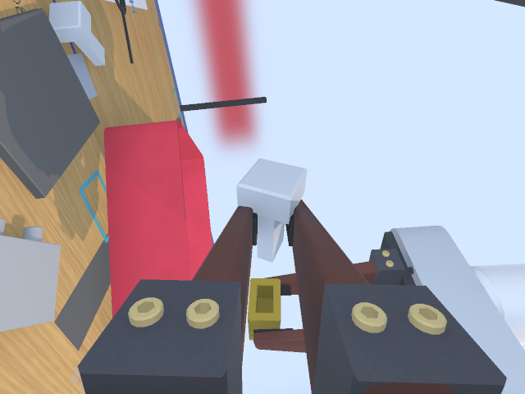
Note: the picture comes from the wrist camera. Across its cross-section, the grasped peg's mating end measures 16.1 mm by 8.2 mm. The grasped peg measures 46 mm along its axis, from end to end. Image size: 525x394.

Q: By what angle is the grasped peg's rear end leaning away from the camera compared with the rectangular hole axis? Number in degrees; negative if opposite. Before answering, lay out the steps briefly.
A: If it were straight, the grasped peg would be seen about 38° from end-on
It's seen about 40° from end-on
Its rear end leans 40 - 38 = 2° farther from the camera, so its leading end points closer to the camera
Final answer: 2

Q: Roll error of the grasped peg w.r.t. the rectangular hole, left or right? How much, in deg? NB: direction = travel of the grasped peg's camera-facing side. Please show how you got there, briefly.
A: Across its leading end, its midline runs from (263, 245) to (278, 250)
Matched to the rectangular hole, that would run from (262, 248) to (278, 248)
So it's rolled about 21° left
Final answer: left, 21 deg

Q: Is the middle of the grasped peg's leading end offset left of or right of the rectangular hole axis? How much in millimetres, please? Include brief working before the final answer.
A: Leading end at (270, 248), rectangular hole at (264, 298)
Gap along the axis ≈ 51.8 mm
Pushed straight in, it lands at (268, 297)
Its miss has a component of 3.9 px right
Scale that way ≈ 1.55 px/mm
Offset = 3.9 / 1.55 = 2.5 mm
Final answer: right, 2.5 mm

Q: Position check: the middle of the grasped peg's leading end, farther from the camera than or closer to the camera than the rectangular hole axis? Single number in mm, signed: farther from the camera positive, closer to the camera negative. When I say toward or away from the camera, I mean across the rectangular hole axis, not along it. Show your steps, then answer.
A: Leading end at (270, 248), rectangular hole at (264, 298)
Gap along the axis ≈ 51.8 mm
Pushed straight in, it lands at (268, 297)
Its miss has a component of 0.3 px farther from the camera
Scale that way ≈ 1.47 px/mm
Offset = 0.3 / 1.47 = 0.2 mm
Final answer: 0.2

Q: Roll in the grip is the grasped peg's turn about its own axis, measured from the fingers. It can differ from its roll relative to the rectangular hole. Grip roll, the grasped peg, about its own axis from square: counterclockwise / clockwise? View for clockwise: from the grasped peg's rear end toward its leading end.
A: clockwise

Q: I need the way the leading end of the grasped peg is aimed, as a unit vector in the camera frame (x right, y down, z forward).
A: [-0.01, 0.78, 0.63]

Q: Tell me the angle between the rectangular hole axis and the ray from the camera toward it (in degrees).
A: 28 deg

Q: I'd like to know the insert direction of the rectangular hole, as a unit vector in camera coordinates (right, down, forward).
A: [0.00, 0.75, 0.66]

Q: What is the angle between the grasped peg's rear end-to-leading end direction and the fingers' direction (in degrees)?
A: 70 deg

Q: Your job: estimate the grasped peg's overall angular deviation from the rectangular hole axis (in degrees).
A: 3 deg
